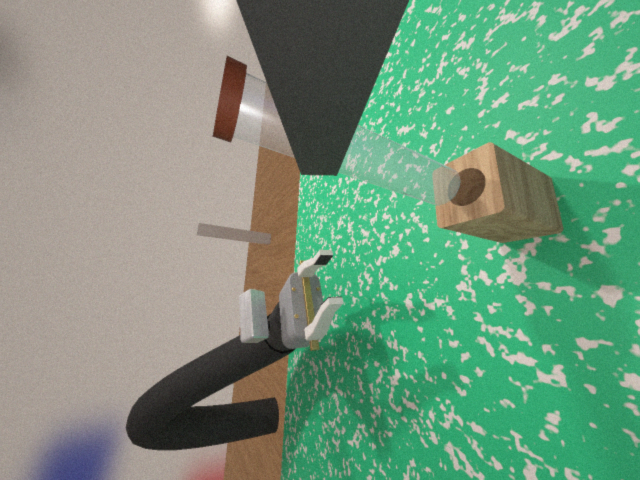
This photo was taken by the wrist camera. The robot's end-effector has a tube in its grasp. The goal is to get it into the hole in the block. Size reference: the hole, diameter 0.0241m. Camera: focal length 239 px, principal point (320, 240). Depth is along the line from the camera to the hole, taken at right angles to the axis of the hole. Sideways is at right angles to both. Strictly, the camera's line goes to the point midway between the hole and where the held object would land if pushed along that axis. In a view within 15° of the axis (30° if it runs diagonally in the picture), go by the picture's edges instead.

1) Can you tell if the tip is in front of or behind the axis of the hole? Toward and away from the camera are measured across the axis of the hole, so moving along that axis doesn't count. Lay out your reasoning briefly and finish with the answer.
Tip at (442, 187), hole at (465, 187)
Gap along the axis ≈ 16.0 mm
Pushed straight in, it lands at (458, 193)
Its miss has a component of 2.5 px away from the viewer
Scale that way ≈ 1.37 px/mm
Offset = 2.5 / 1.37 = 1.8 mm
=> behind
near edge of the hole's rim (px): (482, 193)
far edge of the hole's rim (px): (450, 181)
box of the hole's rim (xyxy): [447, 168, 485, 205]
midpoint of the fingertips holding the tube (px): (319, 141)
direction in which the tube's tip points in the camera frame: [0.88, 0.16, 0.45]
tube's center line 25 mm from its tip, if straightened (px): (414, 176)
